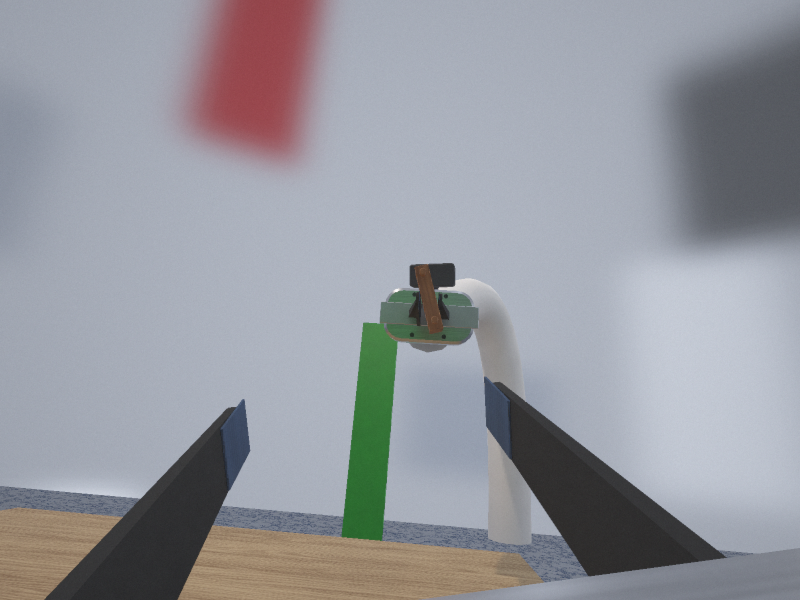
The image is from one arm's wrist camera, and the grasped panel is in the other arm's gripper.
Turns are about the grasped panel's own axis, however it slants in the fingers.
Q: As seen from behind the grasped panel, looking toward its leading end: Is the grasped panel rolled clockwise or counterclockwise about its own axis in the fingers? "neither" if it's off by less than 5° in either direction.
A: Clockwise
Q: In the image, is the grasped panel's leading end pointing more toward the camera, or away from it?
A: Toward
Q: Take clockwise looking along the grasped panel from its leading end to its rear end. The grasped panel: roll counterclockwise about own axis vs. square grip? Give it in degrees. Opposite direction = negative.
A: 16.5
